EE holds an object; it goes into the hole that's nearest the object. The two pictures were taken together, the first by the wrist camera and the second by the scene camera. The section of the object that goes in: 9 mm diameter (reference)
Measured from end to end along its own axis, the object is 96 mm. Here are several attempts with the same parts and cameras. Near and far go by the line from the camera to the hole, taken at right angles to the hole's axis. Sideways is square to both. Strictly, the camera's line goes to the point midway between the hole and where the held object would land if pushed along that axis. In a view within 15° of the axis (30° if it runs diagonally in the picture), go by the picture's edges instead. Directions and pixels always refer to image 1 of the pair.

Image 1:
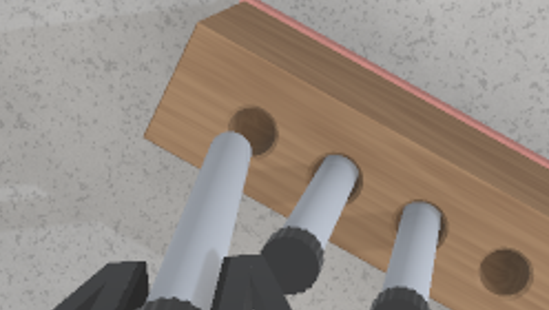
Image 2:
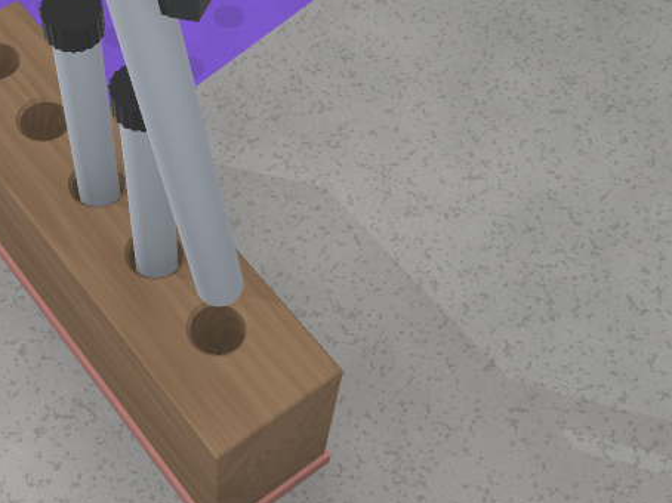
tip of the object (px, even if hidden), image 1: (230, 150)
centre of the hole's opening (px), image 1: (250, 133)
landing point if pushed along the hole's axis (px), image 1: (248, 133)

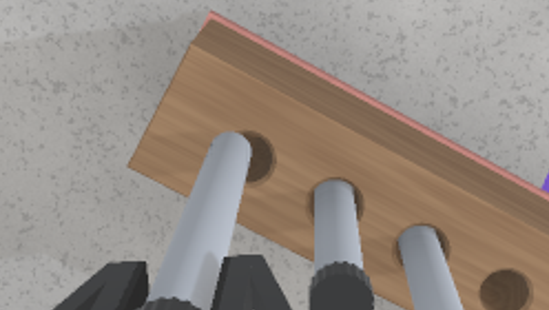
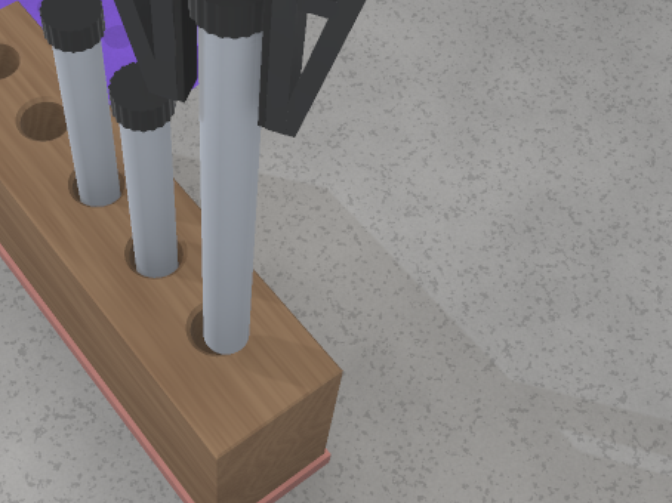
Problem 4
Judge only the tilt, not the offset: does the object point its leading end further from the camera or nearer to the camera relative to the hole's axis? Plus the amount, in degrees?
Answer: 0 degrees
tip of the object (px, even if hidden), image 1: (230, 150)
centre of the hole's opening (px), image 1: (246, 159)
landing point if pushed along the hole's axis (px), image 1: (232, 146)

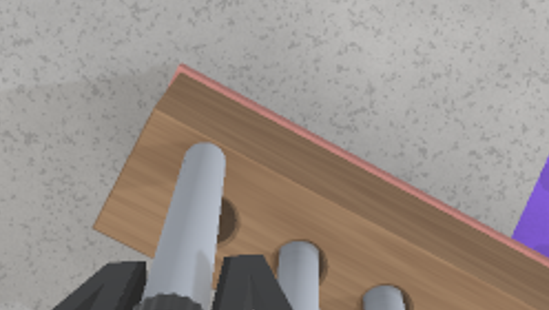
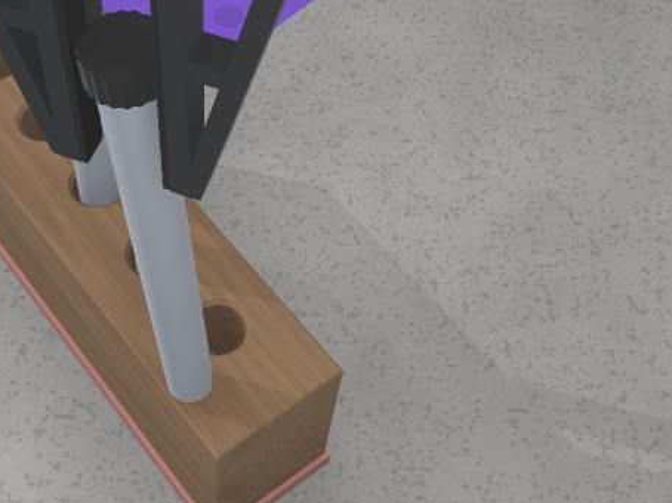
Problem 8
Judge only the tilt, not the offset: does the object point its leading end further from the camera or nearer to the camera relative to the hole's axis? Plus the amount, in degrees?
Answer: further, 3 degrees
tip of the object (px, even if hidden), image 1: (204, 161)
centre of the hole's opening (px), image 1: (210, 221)
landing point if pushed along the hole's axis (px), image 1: (205, 159)

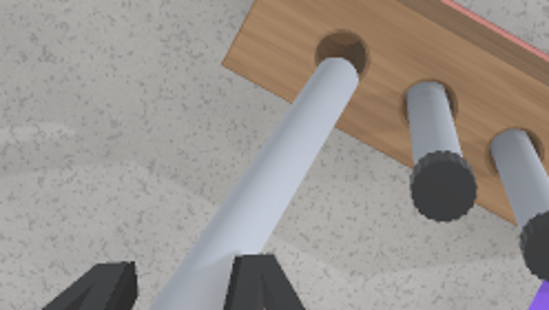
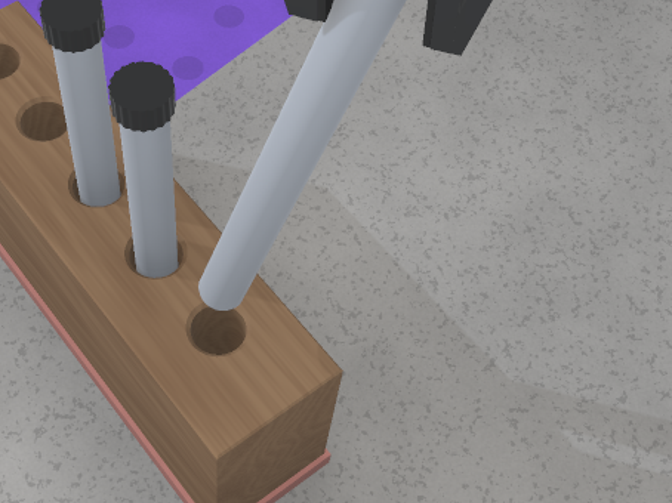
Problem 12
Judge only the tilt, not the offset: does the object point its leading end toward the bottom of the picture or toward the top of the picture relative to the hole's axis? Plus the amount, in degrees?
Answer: up, 11 degrees
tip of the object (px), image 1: (338, 75)
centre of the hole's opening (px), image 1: (340, 59)
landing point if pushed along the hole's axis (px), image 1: (340, 61)

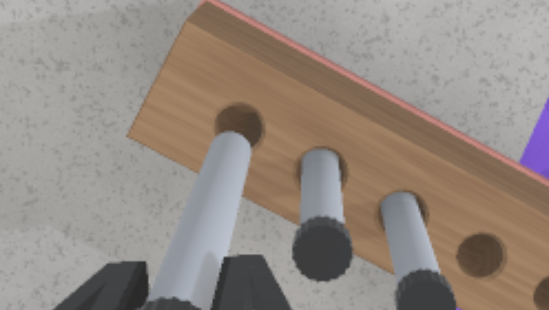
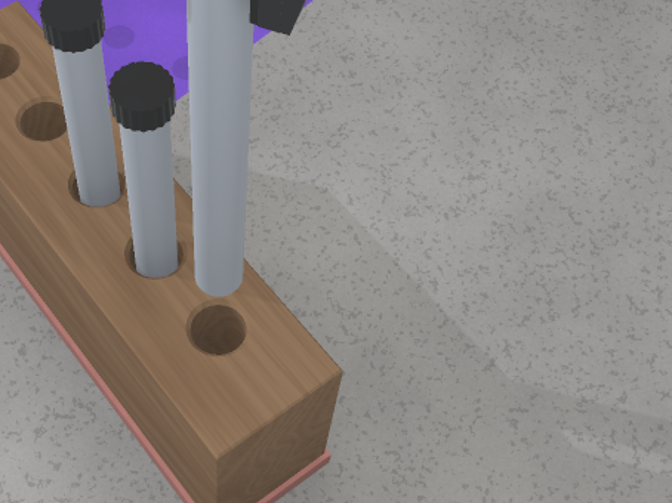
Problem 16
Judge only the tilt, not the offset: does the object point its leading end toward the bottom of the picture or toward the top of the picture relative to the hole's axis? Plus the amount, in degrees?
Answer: 0 degrees
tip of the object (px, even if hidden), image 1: (230, 150)
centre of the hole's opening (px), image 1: (237, 129)
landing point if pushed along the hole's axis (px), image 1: (237, 129)

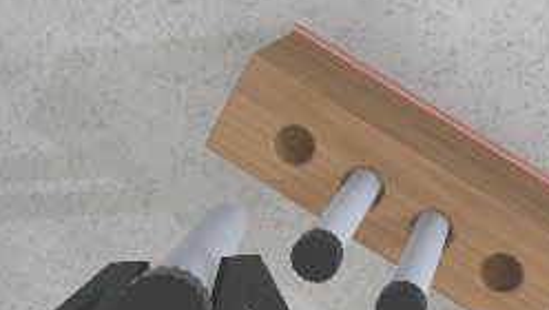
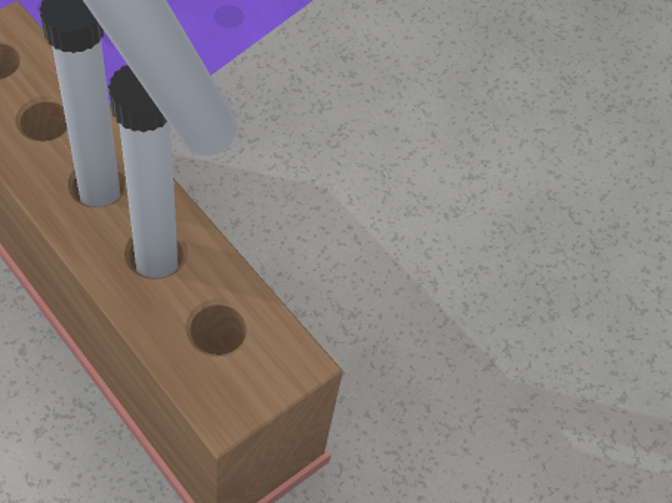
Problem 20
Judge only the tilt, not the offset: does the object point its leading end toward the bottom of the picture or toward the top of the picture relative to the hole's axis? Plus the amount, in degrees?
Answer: down, 13 degrees
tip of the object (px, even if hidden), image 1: (226, 223)
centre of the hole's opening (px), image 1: (293, 146)
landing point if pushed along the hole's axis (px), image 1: (299, 149)
